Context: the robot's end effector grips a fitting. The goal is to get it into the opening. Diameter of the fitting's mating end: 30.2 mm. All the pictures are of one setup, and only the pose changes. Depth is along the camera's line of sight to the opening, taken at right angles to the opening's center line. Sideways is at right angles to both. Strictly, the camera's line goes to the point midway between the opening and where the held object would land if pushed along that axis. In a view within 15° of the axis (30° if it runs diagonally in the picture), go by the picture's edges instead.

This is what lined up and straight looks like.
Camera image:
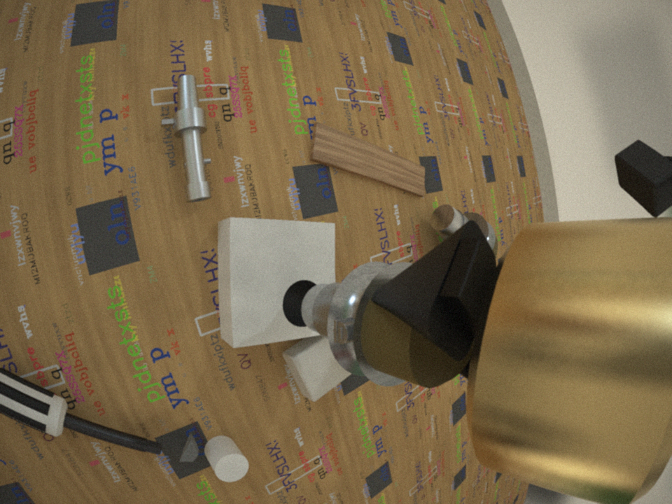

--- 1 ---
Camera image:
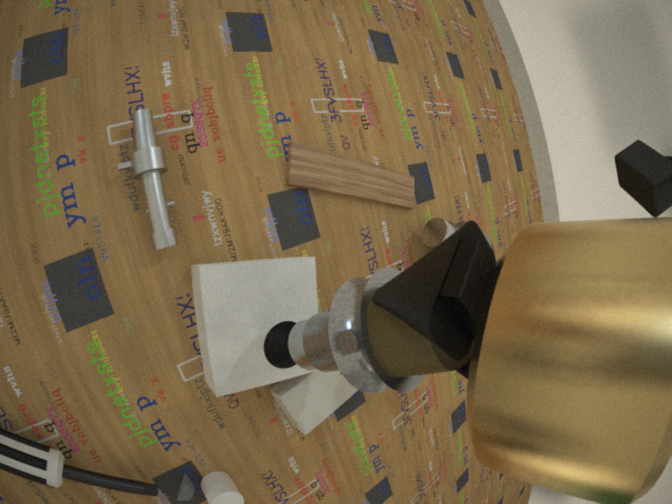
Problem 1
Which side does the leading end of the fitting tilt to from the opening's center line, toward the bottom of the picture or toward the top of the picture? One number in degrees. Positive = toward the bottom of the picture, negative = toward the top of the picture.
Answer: 21

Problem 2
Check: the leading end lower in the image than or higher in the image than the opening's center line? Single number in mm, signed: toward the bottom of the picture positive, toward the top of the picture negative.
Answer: -5.6

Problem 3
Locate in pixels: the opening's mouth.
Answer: (286, 345)

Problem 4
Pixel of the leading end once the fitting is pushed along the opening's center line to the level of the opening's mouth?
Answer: (290, 337)

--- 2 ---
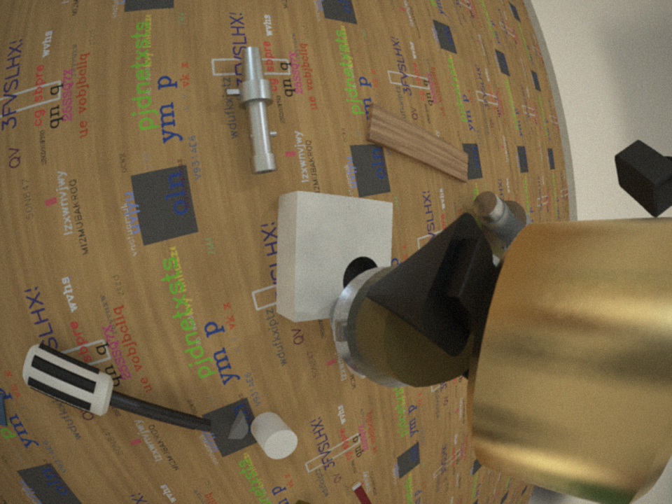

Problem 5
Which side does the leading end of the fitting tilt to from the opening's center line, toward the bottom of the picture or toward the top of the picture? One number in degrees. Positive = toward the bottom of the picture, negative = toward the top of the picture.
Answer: 5

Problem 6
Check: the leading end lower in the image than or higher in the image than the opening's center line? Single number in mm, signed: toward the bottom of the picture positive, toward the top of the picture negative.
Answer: 25.1

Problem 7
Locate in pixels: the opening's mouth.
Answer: (362, 279)

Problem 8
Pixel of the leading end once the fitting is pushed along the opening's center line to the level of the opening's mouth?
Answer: (344, 313)

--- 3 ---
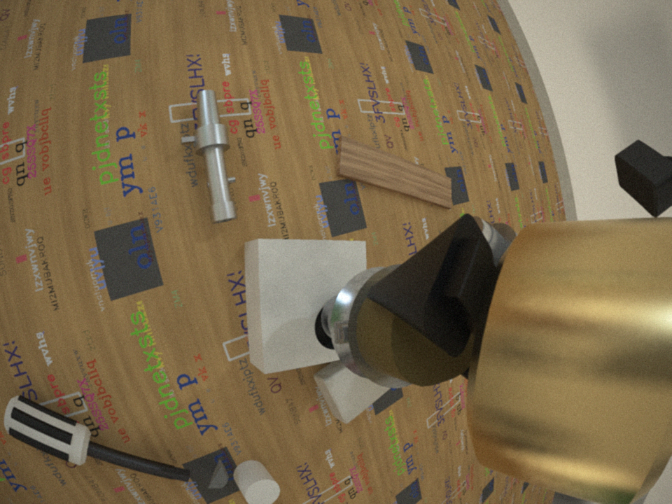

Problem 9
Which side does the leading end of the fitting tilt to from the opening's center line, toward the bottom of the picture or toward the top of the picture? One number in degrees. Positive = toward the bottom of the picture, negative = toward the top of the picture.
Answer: 1

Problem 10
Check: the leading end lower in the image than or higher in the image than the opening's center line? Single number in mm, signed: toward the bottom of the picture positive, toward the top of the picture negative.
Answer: -5.9

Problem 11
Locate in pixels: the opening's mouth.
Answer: (336, 325)

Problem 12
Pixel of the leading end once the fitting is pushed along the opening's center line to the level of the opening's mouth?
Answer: (339, 316)

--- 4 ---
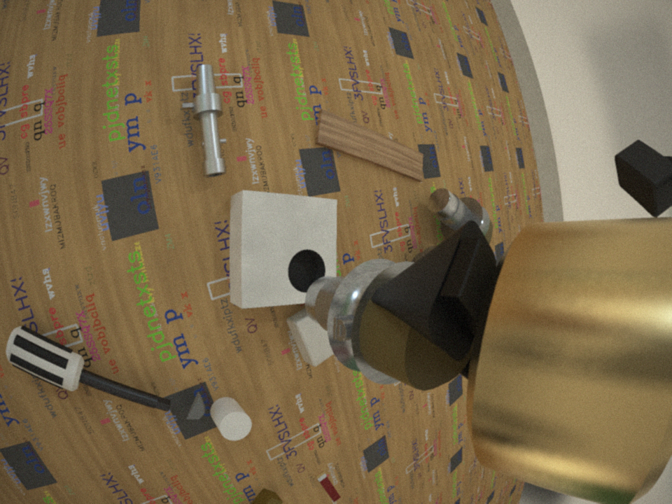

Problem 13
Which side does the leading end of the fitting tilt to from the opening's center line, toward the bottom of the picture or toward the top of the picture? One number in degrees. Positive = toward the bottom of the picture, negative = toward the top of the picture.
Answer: -3

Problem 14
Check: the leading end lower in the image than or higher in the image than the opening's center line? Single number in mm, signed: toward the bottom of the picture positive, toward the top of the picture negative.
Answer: 16.9

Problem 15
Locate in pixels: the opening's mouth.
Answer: (307, 271)

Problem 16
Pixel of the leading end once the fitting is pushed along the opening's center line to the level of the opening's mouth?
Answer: (295, 292)

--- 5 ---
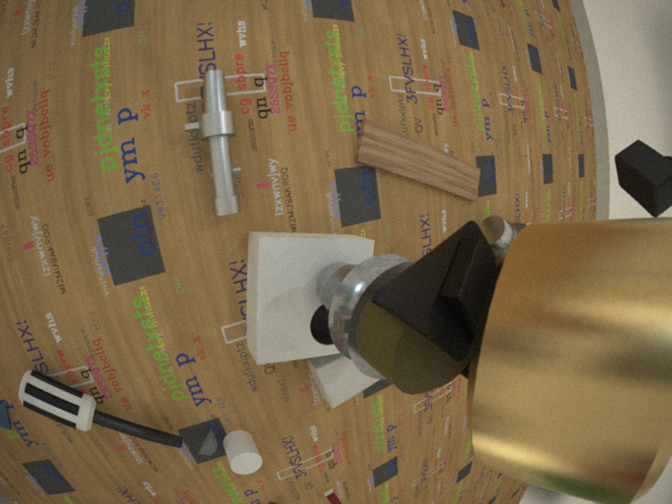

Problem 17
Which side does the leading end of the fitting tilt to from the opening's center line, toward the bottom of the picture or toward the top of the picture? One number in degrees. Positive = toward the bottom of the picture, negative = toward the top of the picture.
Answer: -1

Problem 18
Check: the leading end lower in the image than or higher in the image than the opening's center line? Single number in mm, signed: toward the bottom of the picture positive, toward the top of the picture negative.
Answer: -21.8

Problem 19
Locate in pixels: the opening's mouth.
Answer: (332, 322)

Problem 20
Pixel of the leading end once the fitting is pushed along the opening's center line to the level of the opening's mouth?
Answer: (335, 283)

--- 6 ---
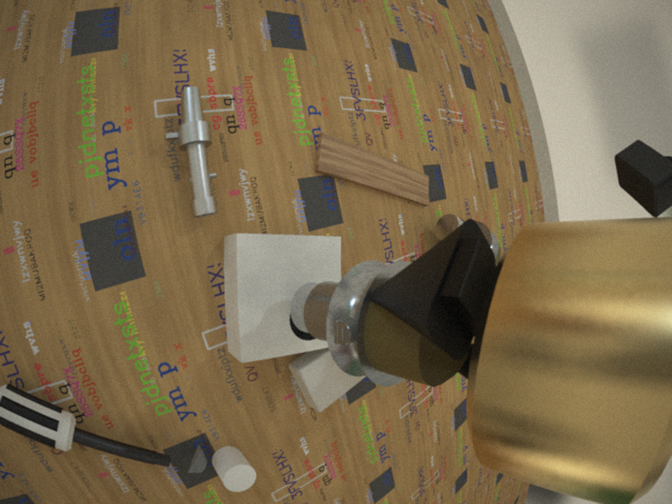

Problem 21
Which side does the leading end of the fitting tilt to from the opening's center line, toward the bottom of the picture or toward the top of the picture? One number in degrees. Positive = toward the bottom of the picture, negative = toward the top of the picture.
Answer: 2

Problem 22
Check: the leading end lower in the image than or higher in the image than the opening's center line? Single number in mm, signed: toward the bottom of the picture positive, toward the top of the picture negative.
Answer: -6.2

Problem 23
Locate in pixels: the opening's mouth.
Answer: (310, 317)

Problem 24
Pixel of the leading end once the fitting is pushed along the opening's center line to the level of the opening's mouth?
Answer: (294, 303)

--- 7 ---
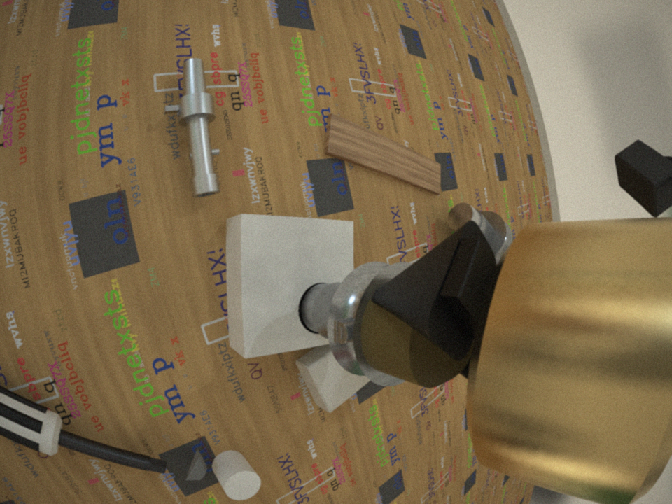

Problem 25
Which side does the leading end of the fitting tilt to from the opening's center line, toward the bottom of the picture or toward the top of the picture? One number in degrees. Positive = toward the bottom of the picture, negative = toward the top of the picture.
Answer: 0

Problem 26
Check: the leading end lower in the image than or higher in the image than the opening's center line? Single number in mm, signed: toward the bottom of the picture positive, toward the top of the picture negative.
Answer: -0.5

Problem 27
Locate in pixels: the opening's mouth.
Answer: (320, 308)

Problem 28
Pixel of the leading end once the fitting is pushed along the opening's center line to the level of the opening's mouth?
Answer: (321, 307)
